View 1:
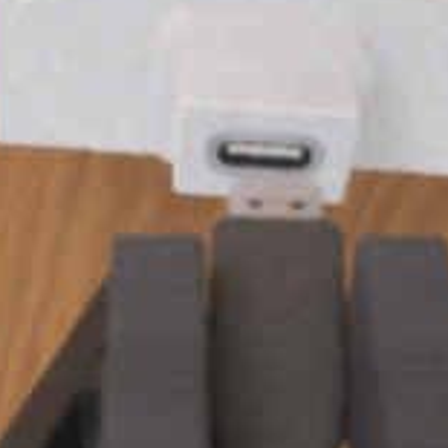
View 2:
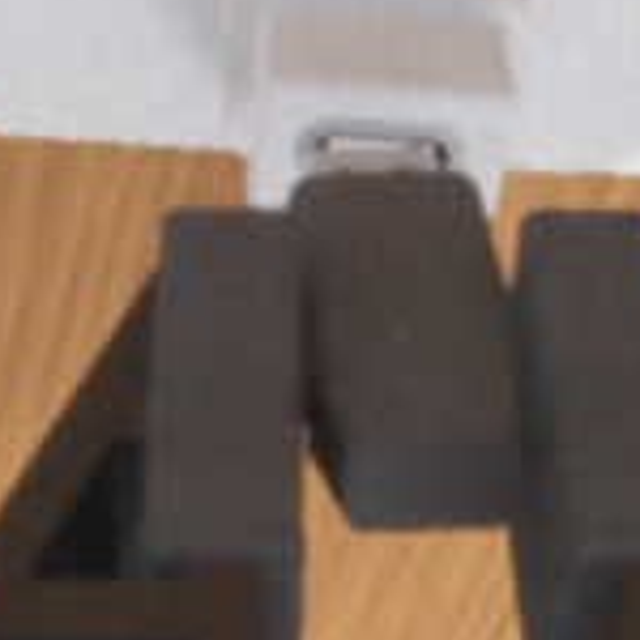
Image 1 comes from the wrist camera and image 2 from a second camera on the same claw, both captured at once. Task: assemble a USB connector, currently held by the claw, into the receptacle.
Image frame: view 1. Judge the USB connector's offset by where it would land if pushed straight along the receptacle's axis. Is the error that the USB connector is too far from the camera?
Yes
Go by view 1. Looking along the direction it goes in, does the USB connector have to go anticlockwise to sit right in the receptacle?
No
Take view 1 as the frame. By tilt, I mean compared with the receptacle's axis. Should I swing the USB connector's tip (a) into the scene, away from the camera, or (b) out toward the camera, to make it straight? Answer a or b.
a
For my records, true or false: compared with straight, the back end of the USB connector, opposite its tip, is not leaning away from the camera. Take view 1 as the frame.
False
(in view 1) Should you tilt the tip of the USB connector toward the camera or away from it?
away
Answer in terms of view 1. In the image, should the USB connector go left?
Yes
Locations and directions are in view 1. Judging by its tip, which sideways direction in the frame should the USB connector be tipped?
Left
